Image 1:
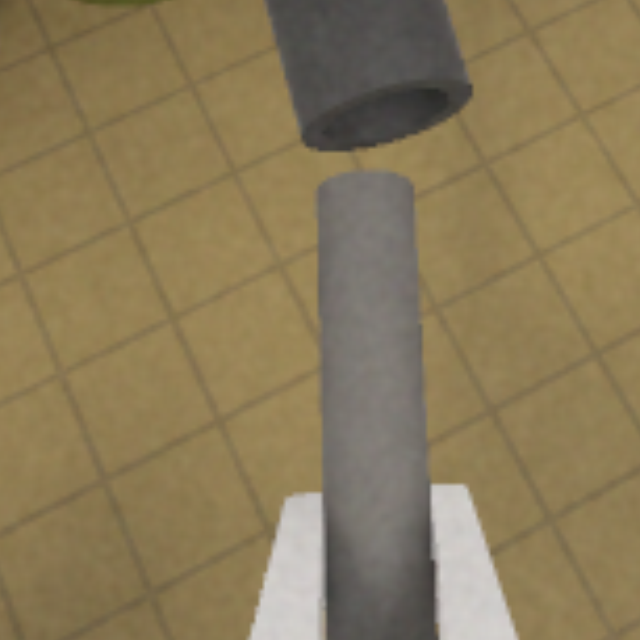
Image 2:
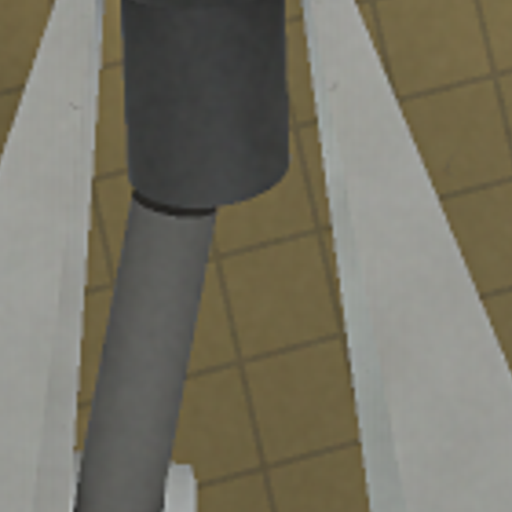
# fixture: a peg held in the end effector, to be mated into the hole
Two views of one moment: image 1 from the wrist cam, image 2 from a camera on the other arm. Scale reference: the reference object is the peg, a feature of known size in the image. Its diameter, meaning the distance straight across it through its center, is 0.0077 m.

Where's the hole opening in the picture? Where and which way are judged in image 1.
[388, 116]
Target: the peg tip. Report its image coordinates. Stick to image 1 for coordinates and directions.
[365, 190]
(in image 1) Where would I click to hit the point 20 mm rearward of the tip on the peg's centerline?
[374, 445]
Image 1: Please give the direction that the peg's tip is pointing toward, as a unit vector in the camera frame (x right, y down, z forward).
[-0.08, -0.86, 0.51]
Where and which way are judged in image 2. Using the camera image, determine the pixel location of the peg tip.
[175, 199]
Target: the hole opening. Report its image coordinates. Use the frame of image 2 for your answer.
[209, 164]
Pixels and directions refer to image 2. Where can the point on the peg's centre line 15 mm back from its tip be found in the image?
[142, 372]
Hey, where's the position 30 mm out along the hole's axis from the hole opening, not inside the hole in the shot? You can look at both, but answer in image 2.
[221, 489]
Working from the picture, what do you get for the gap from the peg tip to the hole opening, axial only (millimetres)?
4.5
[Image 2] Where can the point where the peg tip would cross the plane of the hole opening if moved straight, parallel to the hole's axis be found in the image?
[173, 150]
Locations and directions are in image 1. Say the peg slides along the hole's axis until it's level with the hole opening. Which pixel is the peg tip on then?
[350, 137]
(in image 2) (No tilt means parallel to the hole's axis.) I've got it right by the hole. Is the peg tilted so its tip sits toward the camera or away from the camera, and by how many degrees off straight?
Tip away from the camera, 8°
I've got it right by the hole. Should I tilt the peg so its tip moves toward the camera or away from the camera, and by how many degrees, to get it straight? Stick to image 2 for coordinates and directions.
Tip toward the camera, 8°
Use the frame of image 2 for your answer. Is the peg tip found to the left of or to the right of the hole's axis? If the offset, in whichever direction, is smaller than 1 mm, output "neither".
left
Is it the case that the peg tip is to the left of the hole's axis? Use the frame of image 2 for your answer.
yes
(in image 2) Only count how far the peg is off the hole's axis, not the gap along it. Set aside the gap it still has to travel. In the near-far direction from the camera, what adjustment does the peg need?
Move it nearer the camera.
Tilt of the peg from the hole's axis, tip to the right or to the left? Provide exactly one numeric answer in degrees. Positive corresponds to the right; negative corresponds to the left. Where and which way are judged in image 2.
+13
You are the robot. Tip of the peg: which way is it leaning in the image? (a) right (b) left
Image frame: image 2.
a
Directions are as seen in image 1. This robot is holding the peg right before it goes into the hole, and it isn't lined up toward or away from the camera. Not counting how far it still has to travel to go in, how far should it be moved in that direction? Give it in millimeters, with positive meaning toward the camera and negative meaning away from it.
+2.6 mm
